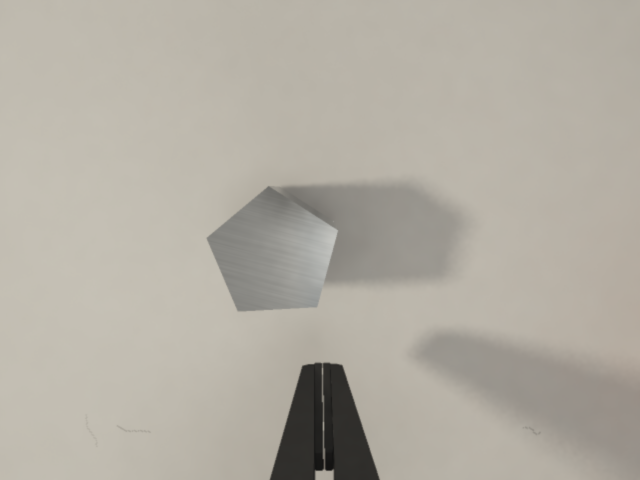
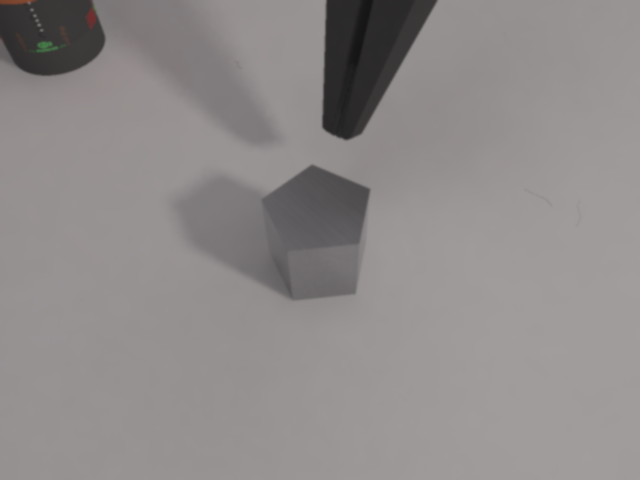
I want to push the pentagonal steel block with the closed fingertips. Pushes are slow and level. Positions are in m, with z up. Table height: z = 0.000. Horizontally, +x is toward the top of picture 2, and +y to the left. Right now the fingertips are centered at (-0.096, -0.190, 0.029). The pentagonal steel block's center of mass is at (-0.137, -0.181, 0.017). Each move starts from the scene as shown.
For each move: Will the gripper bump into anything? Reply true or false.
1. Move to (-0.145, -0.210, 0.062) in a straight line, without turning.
false
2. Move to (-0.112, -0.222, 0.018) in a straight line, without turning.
false
